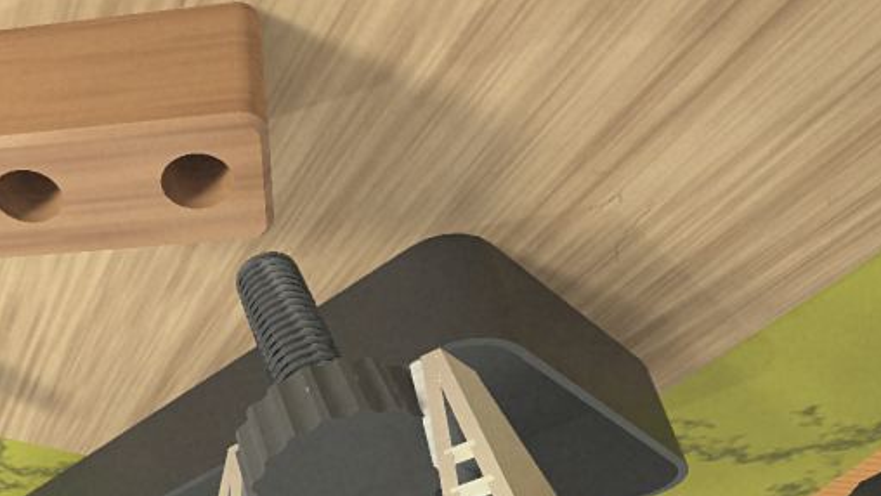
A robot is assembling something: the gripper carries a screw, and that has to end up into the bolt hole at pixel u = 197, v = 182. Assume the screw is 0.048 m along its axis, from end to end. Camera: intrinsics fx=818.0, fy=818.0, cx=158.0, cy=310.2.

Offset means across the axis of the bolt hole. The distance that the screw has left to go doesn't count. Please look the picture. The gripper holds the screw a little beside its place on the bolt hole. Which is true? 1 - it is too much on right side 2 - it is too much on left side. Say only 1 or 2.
1

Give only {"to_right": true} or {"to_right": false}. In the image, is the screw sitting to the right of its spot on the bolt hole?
{"to_right": true}

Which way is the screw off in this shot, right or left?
It's off to the right.

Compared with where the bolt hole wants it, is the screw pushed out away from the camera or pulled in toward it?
Pushed out

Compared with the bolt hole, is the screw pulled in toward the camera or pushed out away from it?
Pushed out

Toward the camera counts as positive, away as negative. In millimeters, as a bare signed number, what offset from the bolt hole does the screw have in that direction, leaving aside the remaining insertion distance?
-12

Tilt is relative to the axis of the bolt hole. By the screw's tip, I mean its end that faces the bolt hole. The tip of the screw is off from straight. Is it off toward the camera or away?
away

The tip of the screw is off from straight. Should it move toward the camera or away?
toward

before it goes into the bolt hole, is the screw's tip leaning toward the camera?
no

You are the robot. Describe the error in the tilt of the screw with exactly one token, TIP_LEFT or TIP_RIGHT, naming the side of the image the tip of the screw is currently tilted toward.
TIP_LEFT

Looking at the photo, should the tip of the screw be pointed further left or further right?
It should be pointed further right.
